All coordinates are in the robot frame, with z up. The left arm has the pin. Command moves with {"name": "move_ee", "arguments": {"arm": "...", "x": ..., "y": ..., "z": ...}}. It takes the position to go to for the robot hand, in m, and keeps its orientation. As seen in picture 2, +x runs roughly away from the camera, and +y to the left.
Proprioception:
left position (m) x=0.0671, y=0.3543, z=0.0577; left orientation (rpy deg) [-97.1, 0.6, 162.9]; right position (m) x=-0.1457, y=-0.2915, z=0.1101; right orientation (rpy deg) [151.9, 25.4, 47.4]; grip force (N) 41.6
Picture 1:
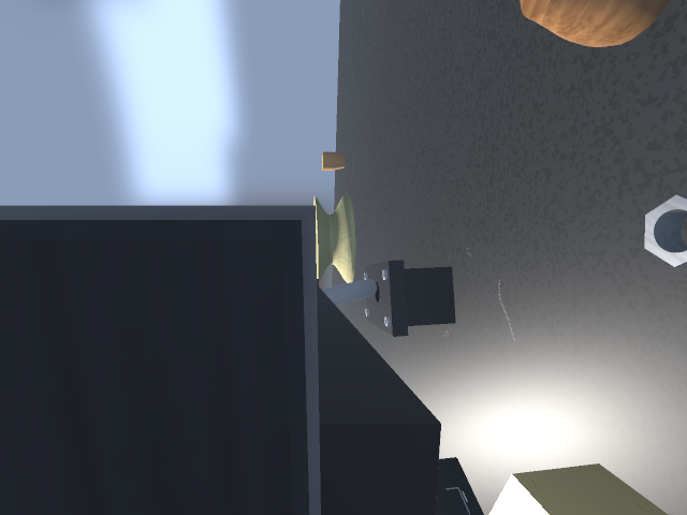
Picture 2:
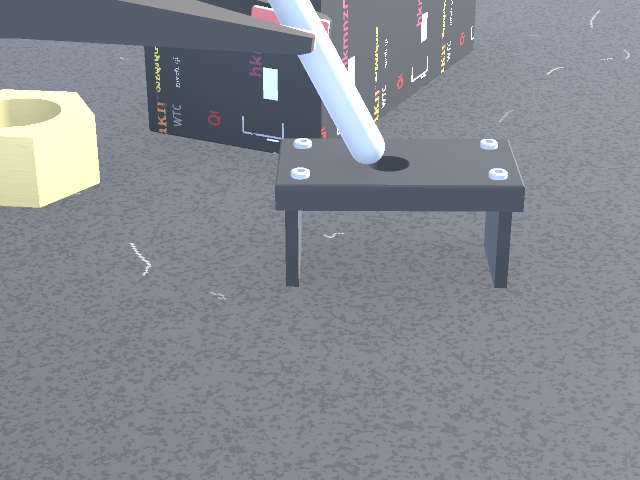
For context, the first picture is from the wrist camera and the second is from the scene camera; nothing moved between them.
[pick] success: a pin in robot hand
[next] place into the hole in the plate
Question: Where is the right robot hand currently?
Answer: x=-0.1457, y=-0.2915, z=0.1101
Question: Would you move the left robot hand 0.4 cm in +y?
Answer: {"name": "move_ee", "arguments": {"arm": "left", "x": 0.0671, "y": 0.3583, "z": 0.0577}}
